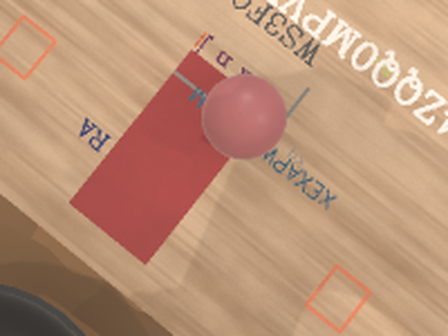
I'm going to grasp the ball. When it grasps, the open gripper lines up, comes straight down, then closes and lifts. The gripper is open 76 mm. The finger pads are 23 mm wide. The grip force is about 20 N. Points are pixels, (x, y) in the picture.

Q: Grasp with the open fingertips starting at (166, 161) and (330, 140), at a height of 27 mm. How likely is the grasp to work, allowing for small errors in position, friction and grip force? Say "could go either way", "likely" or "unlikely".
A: could go either way
